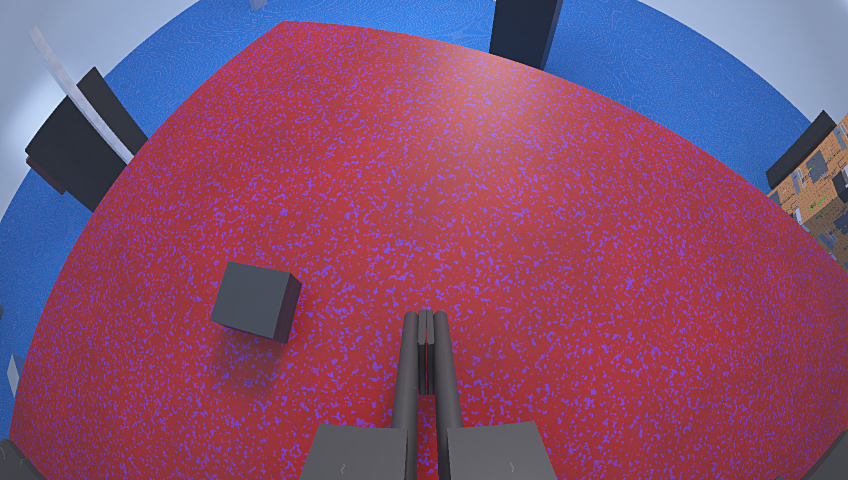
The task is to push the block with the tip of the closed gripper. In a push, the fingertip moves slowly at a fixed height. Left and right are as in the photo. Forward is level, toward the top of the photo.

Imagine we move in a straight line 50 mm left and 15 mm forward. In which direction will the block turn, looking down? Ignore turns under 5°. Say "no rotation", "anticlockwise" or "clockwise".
anticlockwise
